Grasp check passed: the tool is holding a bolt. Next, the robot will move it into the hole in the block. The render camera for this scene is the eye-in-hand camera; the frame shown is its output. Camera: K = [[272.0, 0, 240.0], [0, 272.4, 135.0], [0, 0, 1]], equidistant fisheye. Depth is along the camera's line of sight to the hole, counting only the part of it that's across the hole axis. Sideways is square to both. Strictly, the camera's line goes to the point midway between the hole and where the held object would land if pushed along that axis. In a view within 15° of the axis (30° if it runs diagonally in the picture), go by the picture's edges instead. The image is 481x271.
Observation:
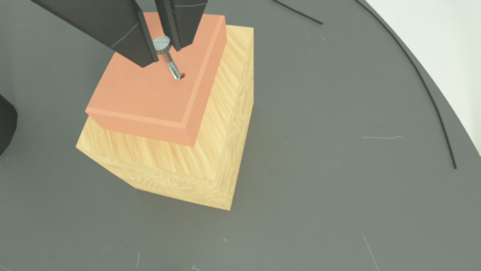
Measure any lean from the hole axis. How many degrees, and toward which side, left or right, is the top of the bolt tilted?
4 degrees, left

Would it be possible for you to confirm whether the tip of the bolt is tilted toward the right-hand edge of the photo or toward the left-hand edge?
It is tilted toward the right-hand edge.

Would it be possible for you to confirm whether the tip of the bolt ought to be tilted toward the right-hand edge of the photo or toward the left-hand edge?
It ought to be tilted toward the left-hand edge.

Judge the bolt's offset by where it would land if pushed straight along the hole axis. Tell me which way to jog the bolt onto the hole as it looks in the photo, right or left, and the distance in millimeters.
Right, 1.4 millimeters
